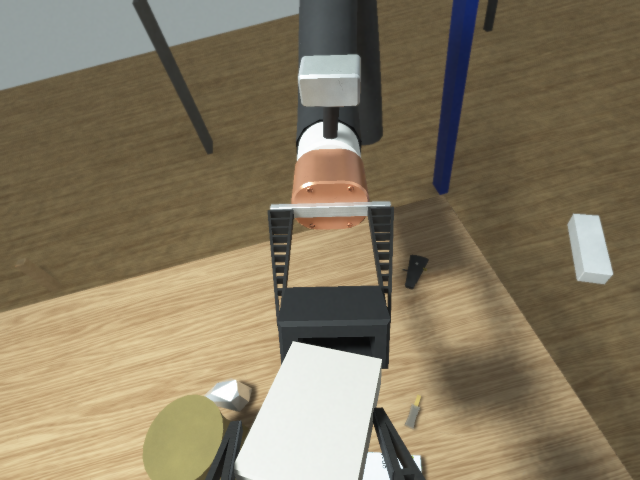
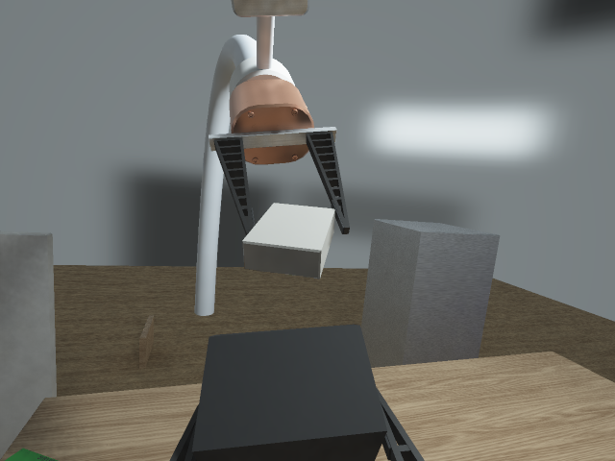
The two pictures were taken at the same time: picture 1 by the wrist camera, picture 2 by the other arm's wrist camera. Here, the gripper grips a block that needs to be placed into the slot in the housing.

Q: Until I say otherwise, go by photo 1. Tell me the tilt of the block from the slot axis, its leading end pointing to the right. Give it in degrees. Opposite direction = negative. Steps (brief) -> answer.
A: Leading end at (337, 360)
30 mm back along its center line: (316, 425)
If it were straight, that would be at (339, 415)
The difference has a component of 24.2 px to the left
At about 2.73 px/mm, that's 24.2 / 2.73 = 8.9 mm
Its back end leans asin(8.9 / 30) = 17° that way, so its leading end points to the right
Answer: 17
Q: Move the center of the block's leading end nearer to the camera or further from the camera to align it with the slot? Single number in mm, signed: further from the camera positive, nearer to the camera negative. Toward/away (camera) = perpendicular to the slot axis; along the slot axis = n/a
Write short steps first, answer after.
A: Photo 1: leading end at (337, 360), slot at (336, 352)
Photo 2: leading end at (280, 260), slot at (284, 351)
Let g be the gap along the axis, d the offset away from photo 1's camera, and s the offset to the right in photo 1
s ≈ 0.0 mm
In photo 1 it looks 3.8 mm out along the axis: 0.6 g + 0.8 d = 3.8
In photo 2 it looks 42.2 mm out along the axis: 0.86 g - 0.52 d + 0.01 s = 42.2
Solving: g = 35.7 mm, d = -22.1 mm
Answer: 22.1
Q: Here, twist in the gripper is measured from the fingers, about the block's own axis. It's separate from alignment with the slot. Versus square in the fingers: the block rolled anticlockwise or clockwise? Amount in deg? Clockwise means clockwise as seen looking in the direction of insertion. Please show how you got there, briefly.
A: Across its leading end, its midline runs from (297, 352) to (379, 369)
Square in the fingers, that would run from (297, 350) to (379, 371)
So it's rolled about 4° anticlockwise
Answer: anticlockwise, 4 degrees
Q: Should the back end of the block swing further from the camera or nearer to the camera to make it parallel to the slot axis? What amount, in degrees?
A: nearer, 13 degrees
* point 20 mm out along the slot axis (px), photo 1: (337, 377)
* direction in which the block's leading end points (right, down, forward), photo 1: [0.29, -0.54, 0.79]
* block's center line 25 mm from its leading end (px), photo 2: (292, 238)
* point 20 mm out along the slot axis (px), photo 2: (282, 315)
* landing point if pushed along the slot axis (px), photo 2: (283, 321)
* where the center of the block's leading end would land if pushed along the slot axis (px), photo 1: (335, 317)
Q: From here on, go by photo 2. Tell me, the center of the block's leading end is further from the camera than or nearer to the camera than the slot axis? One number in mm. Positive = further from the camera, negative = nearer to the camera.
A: -22.4
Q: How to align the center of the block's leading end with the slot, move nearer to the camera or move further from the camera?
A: further
